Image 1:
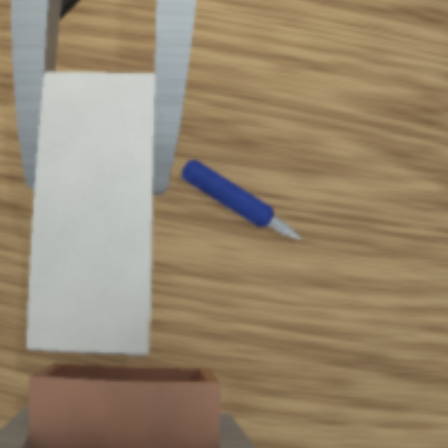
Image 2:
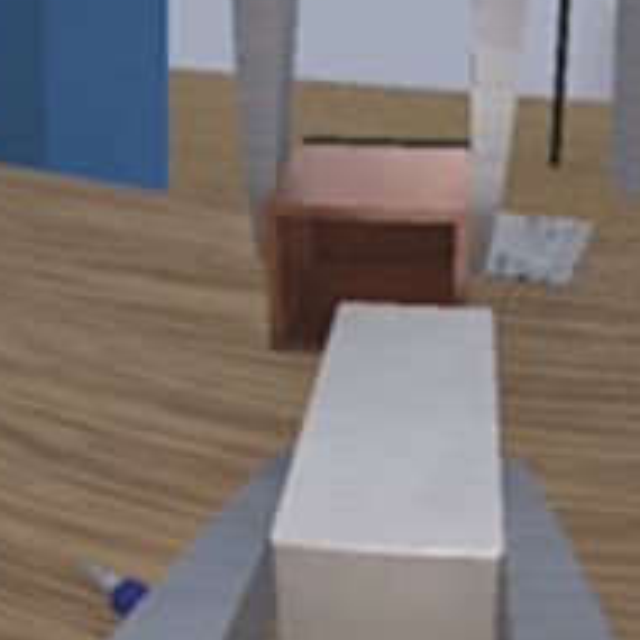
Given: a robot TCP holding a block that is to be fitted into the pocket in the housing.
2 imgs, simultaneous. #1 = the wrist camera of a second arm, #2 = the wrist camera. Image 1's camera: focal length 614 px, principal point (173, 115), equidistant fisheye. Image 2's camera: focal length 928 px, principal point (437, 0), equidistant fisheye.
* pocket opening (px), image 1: (128, 373)
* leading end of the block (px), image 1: (92, 350)
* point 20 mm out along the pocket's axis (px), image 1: (129, 302)
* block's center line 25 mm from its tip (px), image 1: (94, 268)
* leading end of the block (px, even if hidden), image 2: (415, 354)
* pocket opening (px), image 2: (365, 284)
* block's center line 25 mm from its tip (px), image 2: (408, 411)
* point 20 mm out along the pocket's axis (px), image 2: (356, 324)
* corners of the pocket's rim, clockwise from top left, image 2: (276, 215), (456, 222), (453, 348), (281, 340)
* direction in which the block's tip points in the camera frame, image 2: [0.03, -0.13, 0.99]
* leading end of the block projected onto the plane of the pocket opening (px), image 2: (416, 344)
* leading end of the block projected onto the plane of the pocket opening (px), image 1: (91, 366)

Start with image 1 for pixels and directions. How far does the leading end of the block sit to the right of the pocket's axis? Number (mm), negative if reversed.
-10

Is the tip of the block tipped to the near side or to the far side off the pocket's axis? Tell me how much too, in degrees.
0 degrees

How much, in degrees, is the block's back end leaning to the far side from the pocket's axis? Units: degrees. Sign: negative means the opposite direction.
0

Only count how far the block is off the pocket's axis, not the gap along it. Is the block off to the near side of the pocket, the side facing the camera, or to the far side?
far

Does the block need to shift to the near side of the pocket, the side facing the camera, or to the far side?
near
